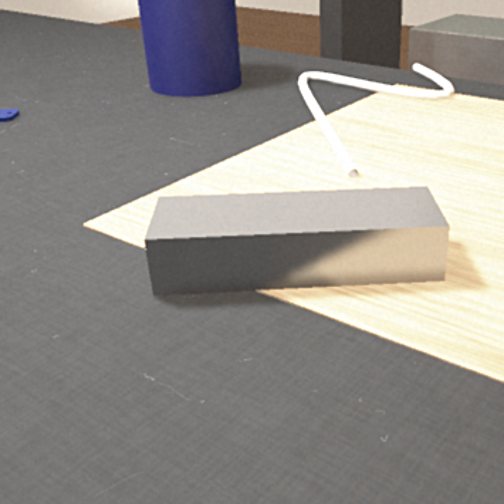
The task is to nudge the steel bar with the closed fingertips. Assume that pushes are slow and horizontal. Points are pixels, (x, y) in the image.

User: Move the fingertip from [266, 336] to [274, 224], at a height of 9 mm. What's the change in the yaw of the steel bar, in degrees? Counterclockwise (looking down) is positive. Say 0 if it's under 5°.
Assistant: -43
